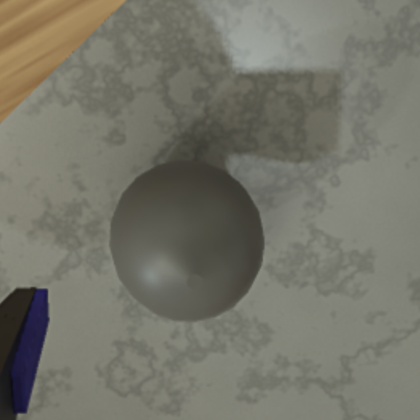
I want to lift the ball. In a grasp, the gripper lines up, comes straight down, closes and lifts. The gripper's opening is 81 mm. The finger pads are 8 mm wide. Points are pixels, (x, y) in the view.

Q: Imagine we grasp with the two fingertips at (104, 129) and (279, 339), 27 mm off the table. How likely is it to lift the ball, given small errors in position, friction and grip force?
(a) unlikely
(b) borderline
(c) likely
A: b
